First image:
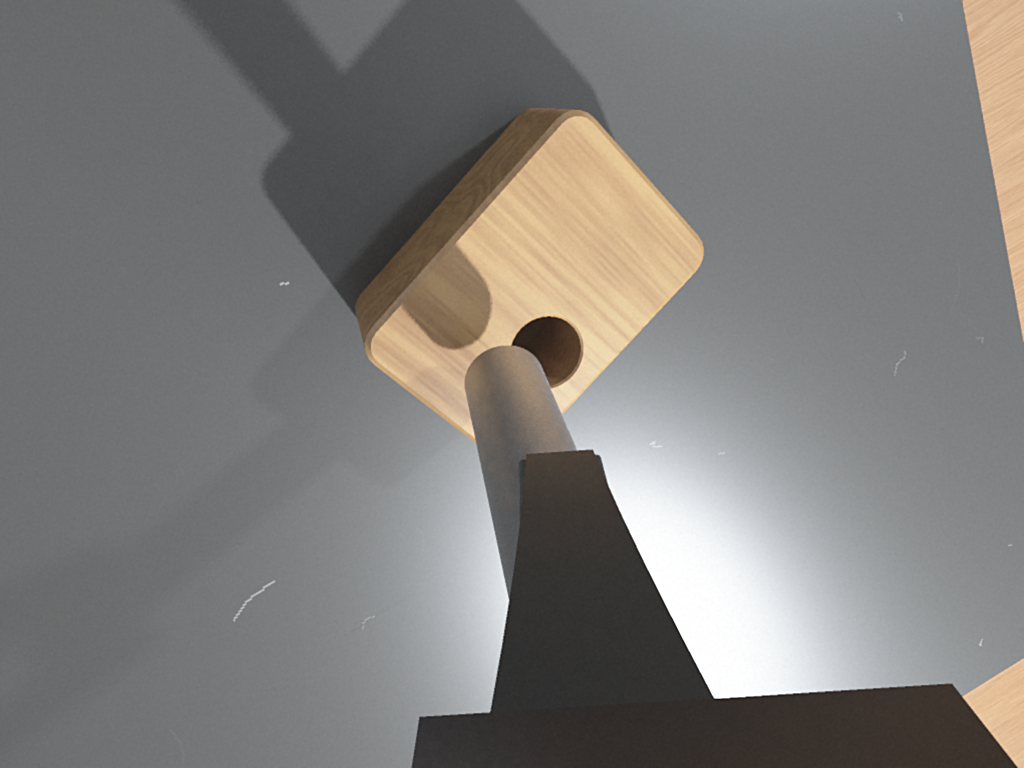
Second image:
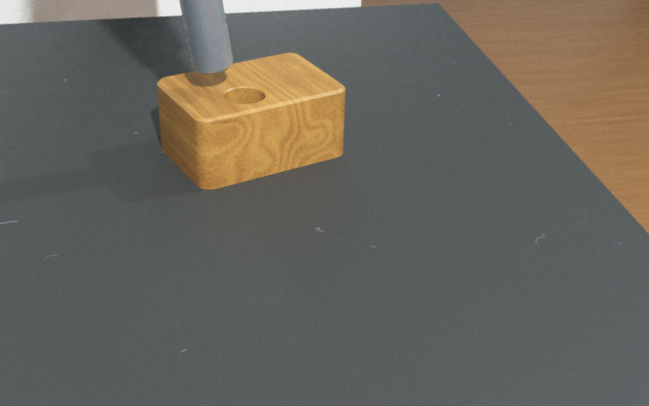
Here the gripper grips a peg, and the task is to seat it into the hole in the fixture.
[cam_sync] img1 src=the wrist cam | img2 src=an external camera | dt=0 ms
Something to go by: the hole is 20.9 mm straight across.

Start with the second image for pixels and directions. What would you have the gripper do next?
Tilt the peg's rear end 8° to the right and 3° away from the viewer, pivoting on its tip. Shift the peg 15.4 mm to the right and 4.3 mm toward the viewer. Then guide it straight in.
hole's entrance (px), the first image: (546, 352)
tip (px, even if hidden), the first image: (503, 378)
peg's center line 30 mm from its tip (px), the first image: (521, 437)
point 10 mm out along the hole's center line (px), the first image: (557, 364)
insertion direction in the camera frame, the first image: [-0.25, -0.35, 0.90]
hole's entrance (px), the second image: (244, 95)
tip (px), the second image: (213, 67)
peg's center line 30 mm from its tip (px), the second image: (203, 12)
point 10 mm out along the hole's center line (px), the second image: (244, 76)
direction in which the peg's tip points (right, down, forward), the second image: [0.10, 0.82, 0.56]
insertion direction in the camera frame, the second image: [-0.02, 0.86, 0.50]
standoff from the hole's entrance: 13.7 mm
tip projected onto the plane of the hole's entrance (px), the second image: (214, 92)
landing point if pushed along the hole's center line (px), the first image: (491, 362)

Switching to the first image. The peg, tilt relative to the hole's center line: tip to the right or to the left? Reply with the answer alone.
right

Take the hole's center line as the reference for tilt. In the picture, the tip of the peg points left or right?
right

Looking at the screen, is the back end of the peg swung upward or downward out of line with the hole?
downward

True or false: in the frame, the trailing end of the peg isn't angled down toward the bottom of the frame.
False
